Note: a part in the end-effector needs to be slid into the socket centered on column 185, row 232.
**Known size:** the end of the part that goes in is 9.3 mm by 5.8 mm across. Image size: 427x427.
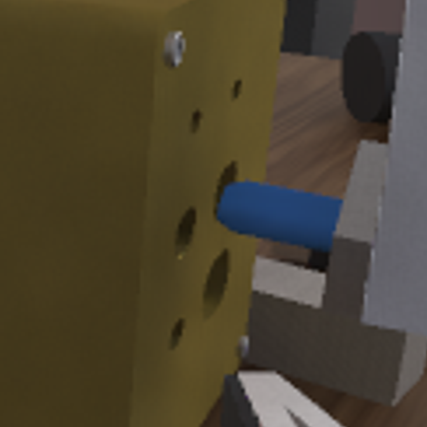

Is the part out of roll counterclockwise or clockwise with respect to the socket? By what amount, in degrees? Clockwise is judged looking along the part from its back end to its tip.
Hard to tell from this view: somewhere between 12.0° counterclockwise and 41.0° counterclockwise. A closer look or another angle would help.

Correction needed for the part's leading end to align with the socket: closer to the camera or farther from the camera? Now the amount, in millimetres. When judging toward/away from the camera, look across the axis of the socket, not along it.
Can't tell exactly from this view: probably between 1 mm farther and 11 mm farther. A closer look or another angle would help.

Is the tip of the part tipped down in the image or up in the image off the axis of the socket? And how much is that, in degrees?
2.1° up

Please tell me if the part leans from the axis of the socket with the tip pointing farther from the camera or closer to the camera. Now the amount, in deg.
5.1° closer
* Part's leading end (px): (222, 202)
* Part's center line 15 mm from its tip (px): (316, 221)
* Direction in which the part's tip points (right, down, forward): [-0.94, -0.23, 0.25]
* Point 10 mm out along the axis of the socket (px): (244, 242)
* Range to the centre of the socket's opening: 19.5 cm
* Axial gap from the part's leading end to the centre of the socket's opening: 6 mm
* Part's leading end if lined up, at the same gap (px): (221, 239)
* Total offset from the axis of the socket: 7 mm
